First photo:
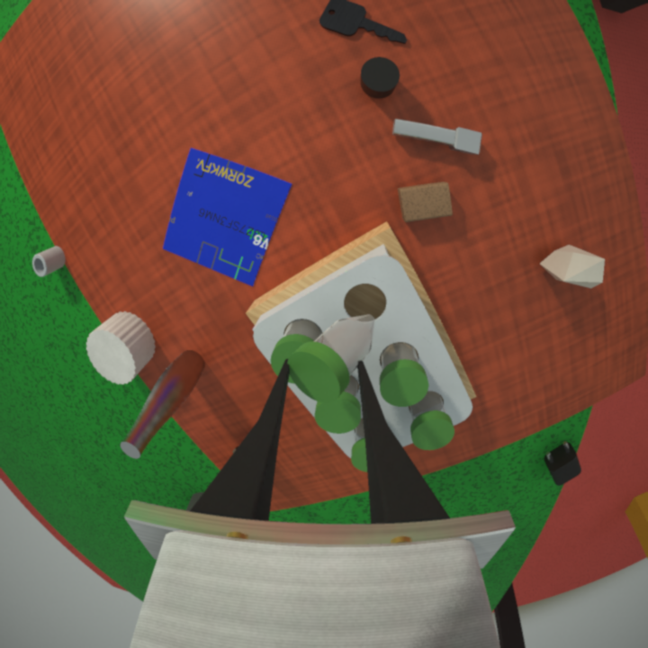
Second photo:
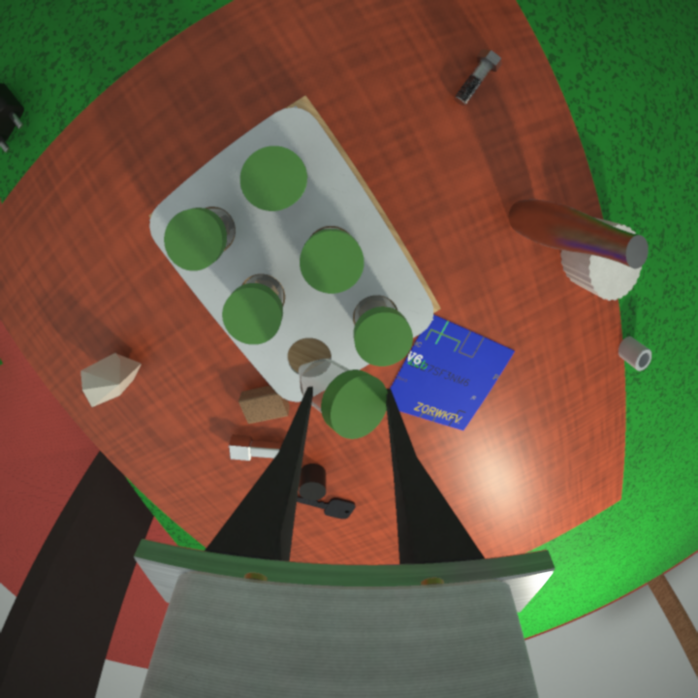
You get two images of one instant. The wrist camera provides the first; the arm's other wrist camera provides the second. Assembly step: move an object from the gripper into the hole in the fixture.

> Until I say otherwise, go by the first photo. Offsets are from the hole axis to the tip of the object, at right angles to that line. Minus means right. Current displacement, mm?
-1.8 mm

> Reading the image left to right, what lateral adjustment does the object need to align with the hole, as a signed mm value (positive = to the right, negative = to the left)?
-1.8 mm

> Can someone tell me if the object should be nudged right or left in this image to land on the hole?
It should be nudged left.

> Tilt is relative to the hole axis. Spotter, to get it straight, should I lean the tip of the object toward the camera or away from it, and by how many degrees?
Away from the camera, 5.4°

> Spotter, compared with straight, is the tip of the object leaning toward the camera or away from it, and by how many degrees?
Toward the camera, 5.4°

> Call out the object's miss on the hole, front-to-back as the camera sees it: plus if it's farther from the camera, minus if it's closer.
+1.9 mm

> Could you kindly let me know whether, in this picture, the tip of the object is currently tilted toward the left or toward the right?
The tip is tilted toward the right.

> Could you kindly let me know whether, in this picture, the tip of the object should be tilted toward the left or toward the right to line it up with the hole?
The tip should be tilted toward the left.

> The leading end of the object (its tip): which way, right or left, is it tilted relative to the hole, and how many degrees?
Right, 29.1°
